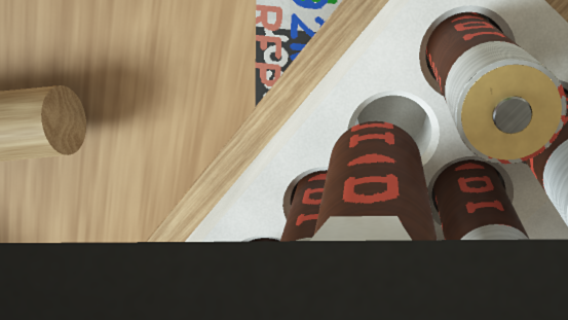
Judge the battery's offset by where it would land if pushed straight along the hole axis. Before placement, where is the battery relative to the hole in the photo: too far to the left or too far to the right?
It's too far to the left.
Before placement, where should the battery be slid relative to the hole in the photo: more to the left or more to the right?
It should be slid more to the right.
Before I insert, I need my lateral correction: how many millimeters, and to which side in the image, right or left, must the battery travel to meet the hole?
4.9 mm, right
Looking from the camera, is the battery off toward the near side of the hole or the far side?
Near side
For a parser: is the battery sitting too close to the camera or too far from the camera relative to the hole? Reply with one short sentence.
It is too close to the camera.
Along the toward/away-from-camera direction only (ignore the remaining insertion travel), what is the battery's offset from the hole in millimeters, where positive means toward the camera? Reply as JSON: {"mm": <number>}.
{"mm": 6.1}
